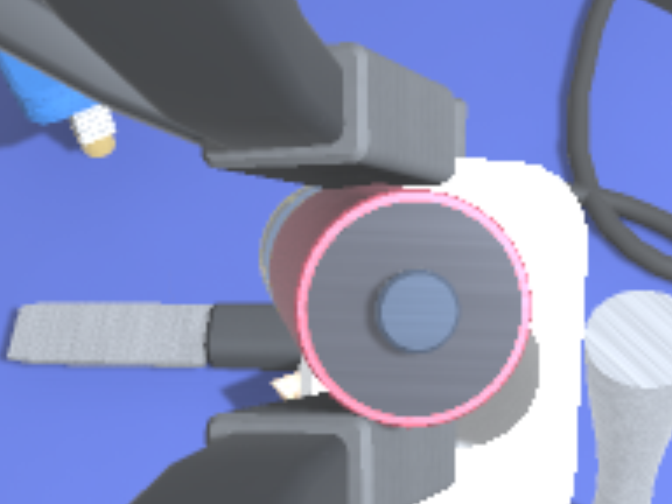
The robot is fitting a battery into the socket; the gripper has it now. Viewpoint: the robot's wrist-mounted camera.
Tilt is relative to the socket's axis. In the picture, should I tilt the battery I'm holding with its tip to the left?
No

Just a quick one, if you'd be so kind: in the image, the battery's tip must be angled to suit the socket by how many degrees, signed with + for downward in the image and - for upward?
+5°

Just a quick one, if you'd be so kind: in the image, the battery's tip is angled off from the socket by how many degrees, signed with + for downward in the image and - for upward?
-5°

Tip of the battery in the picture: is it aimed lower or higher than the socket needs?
higher

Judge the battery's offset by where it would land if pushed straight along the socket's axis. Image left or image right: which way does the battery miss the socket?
Image left

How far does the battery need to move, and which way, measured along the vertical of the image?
10.5 mm toward the bottom

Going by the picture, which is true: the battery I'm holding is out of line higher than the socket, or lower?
higher

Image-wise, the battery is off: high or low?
High
